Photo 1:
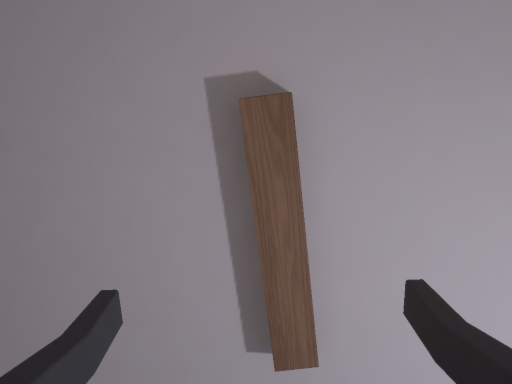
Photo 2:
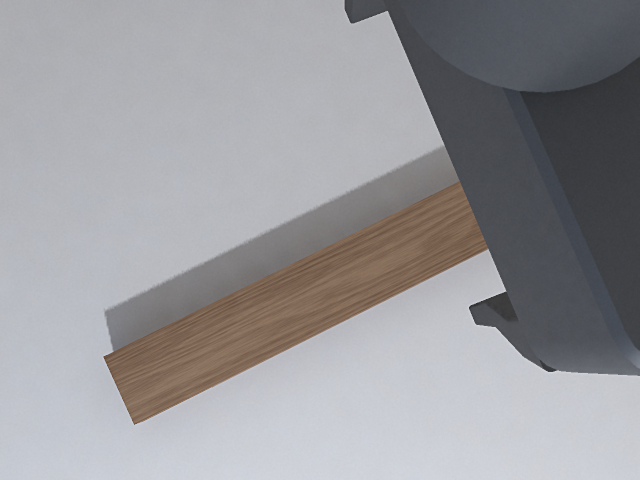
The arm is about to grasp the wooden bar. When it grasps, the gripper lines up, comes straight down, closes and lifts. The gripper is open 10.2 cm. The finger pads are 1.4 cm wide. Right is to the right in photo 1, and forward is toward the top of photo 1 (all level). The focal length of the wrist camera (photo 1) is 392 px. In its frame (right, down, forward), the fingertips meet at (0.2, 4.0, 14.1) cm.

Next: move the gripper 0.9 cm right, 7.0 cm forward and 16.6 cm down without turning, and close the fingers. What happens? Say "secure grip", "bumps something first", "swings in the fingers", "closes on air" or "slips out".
secure grip

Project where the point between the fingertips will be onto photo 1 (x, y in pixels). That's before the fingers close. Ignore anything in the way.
(271, 92)

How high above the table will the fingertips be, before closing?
1.1 cm

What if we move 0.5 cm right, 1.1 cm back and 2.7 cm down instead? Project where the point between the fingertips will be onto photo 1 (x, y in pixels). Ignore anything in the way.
(273, 291)

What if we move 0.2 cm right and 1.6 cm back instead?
(266, 340)
